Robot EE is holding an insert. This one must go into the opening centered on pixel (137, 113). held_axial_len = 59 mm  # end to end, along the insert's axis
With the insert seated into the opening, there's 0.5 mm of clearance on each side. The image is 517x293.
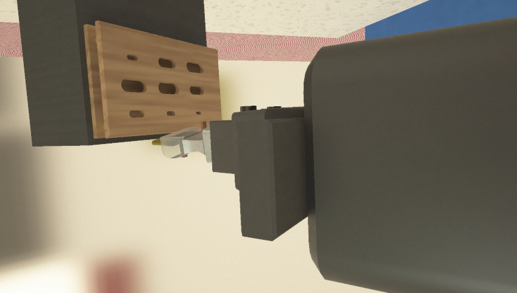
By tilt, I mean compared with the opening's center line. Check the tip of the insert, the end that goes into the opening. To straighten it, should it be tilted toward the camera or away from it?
Away from it
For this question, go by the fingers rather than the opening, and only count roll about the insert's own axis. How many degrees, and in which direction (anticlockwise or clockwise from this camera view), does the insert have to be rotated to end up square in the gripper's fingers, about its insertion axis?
10°, clockwise
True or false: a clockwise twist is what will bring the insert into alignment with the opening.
True
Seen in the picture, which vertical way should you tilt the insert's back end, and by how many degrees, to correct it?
Up, 2°
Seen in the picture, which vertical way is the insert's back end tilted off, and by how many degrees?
Down, 2°
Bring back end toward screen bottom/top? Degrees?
Toward screen top, 2°
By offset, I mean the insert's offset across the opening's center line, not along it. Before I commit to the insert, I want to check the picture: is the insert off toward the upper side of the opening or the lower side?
It's off toward the lower side in the picture.
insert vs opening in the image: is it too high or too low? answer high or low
low
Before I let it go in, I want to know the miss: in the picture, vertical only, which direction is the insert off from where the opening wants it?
Down
